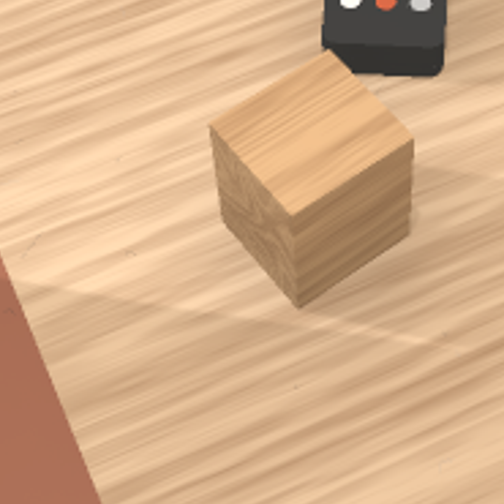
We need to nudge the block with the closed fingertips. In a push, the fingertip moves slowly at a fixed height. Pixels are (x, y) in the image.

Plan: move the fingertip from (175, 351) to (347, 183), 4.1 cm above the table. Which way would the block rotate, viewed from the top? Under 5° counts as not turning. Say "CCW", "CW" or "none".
CCW
